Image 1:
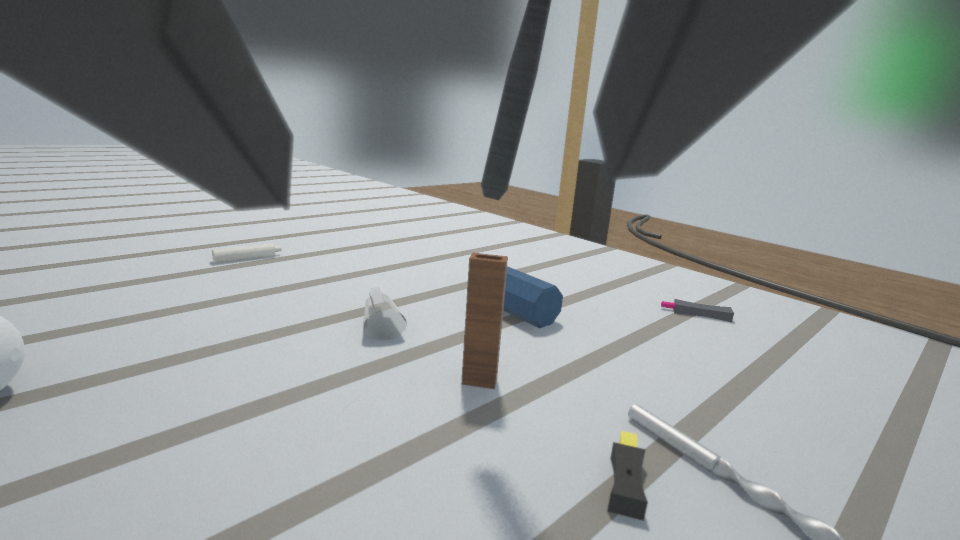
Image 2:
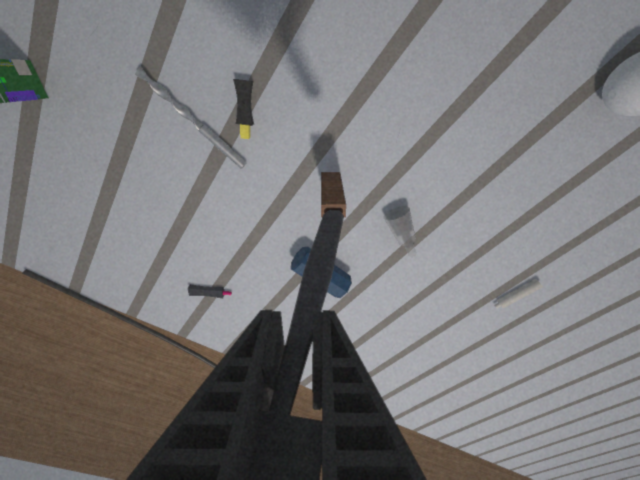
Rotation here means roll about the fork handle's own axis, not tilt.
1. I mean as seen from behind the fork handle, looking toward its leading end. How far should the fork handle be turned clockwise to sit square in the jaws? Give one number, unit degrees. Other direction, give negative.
3
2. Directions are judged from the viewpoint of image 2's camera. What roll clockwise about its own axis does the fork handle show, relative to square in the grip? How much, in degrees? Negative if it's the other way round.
-3
